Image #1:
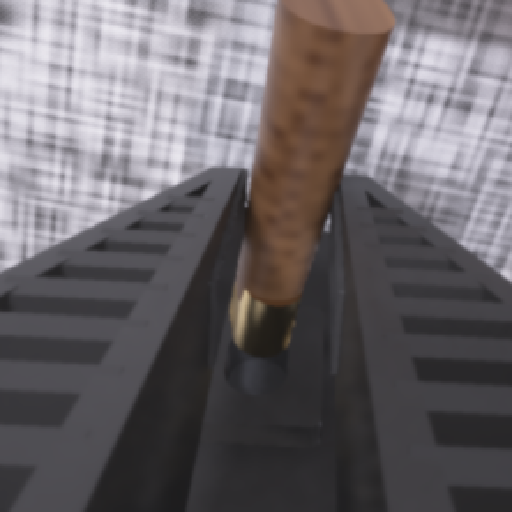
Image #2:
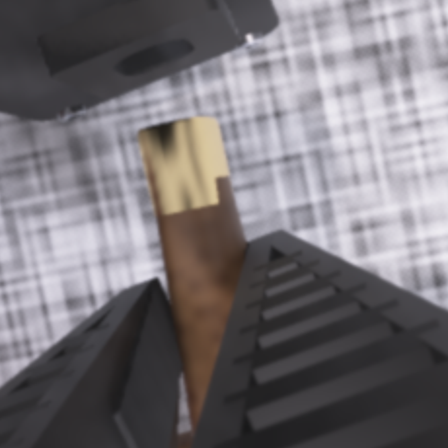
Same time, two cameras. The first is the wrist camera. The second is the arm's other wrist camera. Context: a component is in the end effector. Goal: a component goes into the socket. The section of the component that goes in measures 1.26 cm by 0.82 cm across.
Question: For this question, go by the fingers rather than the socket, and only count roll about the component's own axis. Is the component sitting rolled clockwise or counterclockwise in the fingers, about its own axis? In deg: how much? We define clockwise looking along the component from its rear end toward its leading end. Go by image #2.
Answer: 11.7° counterclockwise
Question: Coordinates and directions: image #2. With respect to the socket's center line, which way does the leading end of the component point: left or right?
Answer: right
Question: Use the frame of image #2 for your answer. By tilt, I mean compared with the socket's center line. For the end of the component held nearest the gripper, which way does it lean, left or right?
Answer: left
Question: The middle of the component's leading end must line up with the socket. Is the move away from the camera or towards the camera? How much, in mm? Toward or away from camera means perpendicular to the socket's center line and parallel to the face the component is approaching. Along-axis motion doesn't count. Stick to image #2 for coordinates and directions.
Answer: 2 mm away
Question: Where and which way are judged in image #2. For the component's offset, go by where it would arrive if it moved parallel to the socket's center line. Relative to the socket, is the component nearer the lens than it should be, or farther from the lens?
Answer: Nearer
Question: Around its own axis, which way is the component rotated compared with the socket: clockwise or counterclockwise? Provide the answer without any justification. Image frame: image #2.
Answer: counterclockwise
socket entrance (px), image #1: (257, 359)
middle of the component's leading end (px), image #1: (258, 326)
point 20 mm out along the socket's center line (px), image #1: (260, 257)
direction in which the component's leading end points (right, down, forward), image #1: [-0.23, 0.82, 0.52]
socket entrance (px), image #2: (154, 58)
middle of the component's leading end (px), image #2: (177, 124)
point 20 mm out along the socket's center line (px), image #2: (215, 214)
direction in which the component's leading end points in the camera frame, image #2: [-0.21, -0.98, -0.04]
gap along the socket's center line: 9 mm
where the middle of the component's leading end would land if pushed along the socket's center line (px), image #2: (150, 56)
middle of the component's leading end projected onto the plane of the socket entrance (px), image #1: (257, 368)
